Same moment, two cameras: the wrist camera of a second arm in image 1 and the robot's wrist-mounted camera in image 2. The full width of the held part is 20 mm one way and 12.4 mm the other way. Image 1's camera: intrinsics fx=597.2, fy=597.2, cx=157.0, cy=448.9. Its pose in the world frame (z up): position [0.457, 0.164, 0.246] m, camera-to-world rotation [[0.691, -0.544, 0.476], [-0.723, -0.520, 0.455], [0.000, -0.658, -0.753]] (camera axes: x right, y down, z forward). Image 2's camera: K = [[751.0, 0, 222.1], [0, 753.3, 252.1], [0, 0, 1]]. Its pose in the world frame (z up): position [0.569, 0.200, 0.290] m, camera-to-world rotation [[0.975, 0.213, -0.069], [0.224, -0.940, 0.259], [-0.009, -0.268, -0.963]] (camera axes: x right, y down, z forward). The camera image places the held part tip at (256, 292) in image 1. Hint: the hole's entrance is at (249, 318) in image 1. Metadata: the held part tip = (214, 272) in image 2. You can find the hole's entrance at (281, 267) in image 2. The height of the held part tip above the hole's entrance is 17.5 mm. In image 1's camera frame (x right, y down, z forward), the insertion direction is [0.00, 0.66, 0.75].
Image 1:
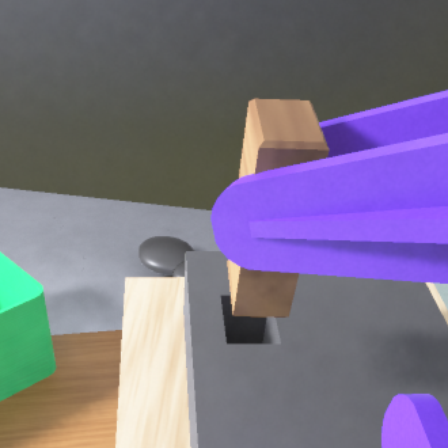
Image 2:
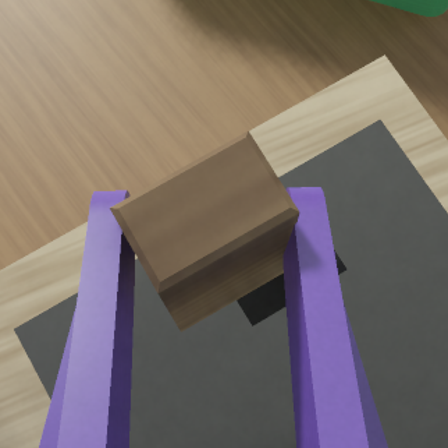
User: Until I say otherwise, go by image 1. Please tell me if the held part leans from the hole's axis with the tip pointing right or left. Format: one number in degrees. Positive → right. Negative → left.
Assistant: -2

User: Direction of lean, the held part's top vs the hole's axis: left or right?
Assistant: Right

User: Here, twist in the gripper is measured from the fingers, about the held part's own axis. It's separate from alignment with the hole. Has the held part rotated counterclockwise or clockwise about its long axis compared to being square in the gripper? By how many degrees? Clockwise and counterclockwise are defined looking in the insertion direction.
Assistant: Counterclockwise, 29°

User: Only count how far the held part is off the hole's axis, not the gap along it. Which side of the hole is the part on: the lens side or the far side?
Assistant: the lens side

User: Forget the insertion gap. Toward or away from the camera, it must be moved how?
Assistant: Away from the camera

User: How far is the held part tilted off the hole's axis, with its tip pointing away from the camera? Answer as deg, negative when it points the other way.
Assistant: 1
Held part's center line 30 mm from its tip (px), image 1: (279, 163)
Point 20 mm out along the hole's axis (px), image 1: (259, 251)
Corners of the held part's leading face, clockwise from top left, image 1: (230, 269), (274, 270), (283, 317), (236, 316)
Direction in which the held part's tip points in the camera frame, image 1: [-0.03, 0.63, 0.77]
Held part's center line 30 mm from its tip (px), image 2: (206, 225)
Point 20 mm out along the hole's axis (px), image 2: (288, 237)
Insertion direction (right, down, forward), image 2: [0.01, 0.27, 0.96]
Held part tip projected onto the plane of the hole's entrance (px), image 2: (216, 294)
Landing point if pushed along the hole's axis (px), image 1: (247, 351)
